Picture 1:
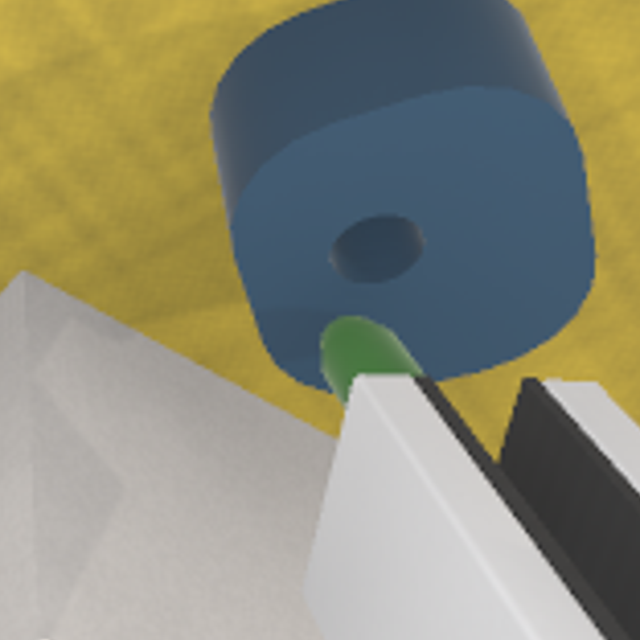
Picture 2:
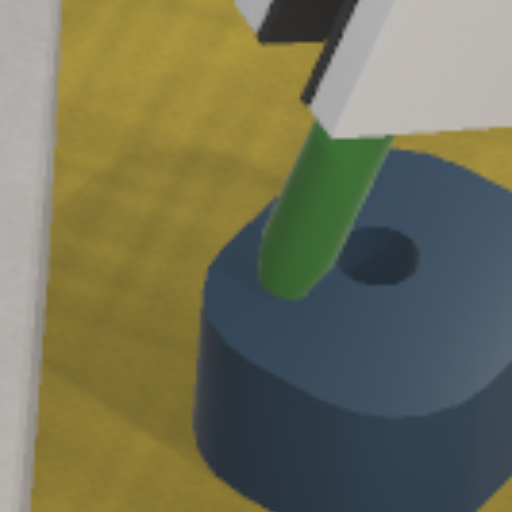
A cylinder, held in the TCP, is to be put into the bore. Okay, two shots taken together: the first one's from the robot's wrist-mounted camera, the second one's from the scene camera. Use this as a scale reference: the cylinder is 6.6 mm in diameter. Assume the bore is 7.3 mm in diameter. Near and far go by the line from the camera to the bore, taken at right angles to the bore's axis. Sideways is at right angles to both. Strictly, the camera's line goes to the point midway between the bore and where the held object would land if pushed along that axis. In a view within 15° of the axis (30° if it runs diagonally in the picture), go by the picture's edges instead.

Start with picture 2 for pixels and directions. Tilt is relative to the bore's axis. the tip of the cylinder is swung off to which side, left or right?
left

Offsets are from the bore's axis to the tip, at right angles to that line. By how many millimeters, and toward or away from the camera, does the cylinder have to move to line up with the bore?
5.1 mm away from the camera.

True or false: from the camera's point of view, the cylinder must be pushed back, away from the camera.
True

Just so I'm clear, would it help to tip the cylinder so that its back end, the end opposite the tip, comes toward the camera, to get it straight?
Yes

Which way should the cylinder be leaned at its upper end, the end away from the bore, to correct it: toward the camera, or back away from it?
Toward the camera
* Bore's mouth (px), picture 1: (377, 250)
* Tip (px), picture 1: (347, 339)
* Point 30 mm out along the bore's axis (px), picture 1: (454, 524)
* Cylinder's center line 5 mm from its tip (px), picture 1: (365, 364)
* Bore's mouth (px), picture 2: (377, 255)
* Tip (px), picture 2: (282, 281)
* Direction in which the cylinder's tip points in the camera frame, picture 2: [-0.30, 0.73, 0.61]
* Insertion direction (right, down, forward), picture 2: [-0.01, 0.71, 0.70]
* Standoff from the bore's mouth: 0.8 mm
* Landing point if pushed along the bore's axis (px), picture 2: (281, 288)
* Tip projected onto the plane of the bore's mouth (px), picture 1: (345, 332)

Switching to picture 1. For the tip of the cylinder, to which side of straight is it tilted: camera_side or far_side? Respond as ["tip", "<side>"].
["tip", "far_side"]

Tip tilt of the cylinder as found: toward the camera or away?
As found, the tip is tilted 14° away from the camera.

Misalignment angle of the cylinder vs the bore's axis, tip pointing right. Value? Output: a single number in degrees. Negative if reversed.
-10

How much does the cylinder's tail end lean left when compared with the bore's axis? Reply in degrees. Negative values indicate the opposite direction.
-10
